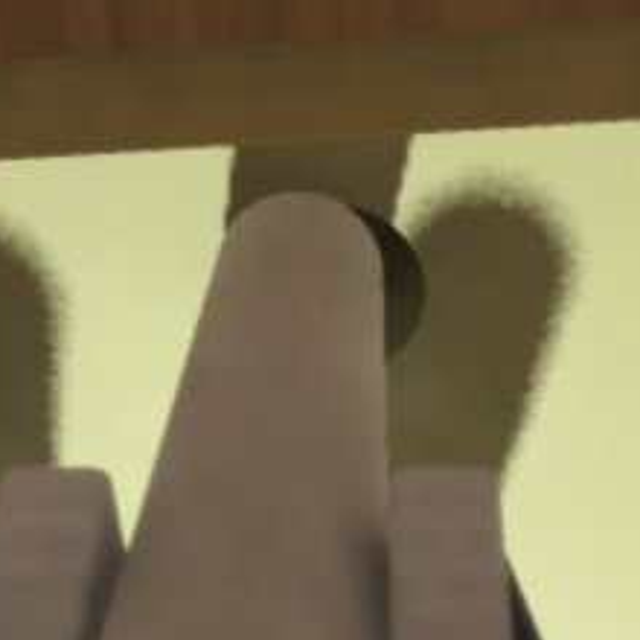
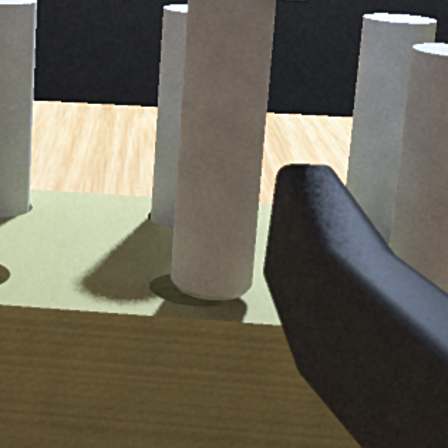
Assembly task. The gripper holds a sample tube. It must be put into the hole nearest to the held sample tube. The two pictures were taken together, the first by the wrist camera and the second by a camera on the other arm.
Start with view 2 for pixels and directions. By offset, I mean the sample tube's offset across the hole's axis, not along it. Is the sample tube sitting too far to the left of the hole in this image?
No

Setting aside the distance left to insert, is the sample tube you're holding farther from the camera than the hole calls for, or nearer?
Nearer

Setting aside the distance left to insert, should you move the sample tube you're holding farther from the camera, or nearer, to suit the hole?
Farther

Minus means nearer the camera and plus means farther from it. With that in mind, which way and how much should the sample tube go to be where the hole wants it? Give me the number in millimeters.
+3 mm

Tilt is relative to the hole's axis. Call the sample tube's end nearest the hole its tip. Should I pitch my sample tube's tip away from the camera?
No.

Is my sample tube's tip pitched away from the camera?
Yes.

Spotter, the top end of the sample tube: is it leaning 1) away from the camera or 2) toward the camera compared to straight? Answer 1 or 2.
2
